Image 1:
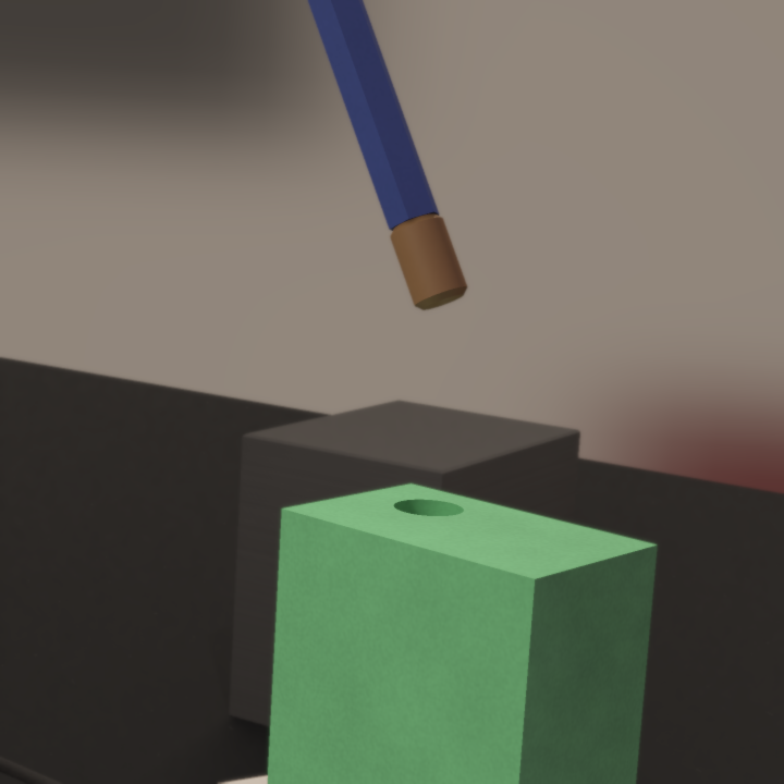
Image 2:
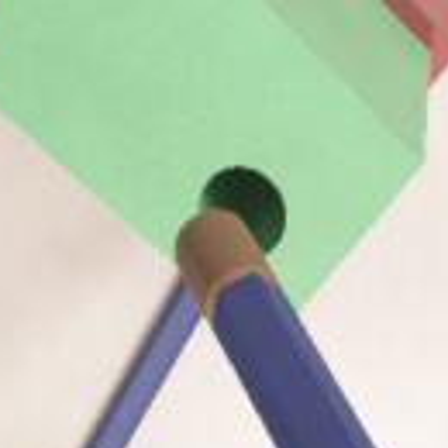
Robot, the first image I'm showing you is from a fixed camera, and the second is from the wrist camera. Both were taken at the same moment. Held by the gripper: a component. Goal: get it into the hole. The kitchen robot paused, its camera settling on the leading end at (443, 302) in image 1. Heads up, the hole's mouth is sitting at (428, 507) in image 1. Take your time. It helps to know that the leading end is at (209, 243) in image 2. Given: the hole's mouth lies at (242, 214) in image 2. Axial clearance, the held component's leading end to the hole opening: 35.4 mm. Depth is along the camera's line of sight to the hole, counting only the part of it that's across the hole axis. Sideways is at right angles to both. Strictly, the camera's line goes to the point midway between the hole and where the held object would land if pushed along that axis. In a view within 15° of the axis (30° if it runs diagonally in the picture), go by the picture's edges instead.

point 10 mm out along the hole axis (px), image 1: (432, 449)
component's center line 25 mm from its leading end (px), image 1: (391, 157)
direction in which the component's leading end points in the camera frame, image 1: [0.33, 0.94, -0.08]
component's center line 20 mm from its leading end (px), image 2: (265, 342)
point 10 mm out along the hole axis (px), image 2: (234, 236)
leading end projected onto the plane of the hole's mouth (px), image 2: (241, 162)
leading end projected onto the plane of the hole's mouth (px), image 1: (428, 516)
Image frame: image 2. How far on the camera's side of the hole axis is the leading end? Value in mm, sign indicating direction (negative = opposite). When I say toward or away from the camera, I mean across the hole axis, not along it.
+6
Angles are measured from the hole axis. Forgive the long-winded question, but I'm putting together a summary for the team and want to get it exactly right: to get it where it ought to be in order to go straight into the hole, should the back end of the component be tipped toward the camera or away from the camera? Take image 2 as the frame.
Toward
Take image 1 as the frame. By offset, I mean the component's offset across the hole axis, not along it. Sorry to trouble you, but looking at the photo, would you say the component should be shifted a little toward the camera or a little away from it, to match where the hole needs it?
away
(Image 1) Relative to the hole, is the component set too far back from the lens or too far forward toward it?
Too far forward toward the lens, 6 mm.
